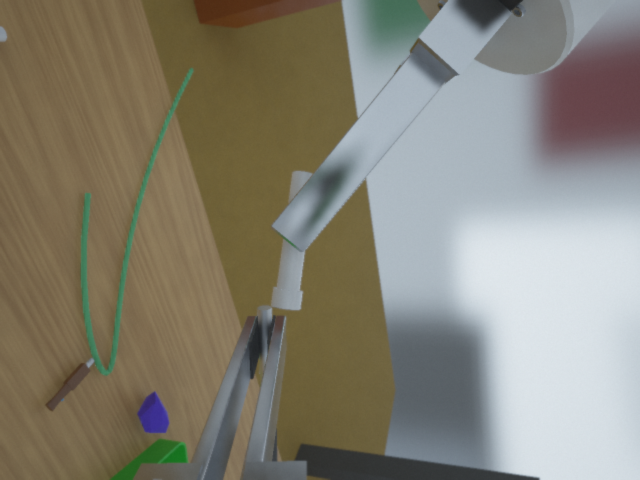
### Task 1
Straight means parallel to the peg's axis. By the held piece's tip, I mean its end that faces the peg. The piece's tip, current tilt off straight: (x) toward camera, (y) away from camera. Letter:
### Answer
x

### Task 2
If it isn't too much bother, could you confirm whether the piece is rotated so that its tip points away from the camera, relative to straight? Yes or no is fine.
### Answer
No

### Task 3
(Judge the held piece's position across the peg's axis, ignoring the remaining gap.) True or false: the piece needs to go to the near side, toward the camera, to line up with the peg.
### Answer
False

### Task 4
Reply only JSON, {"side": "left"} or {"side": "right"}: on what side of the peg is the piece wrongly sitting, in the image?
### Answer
{"side": "right"}

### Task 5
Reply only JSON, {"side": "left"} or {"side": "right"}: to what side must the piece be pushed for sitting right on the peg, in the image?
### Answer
{"side": "left"}

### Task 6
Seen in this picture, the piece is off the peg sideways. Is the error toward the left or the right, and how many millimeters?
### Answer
Toward the right, 9 mm

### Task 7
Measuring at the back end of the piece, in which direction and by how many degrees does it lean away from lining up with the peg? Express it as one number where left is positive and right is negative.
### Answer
-9°

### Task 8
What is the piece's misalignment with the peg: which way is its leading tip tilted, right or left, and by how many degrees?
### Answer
Left, 9 degrees
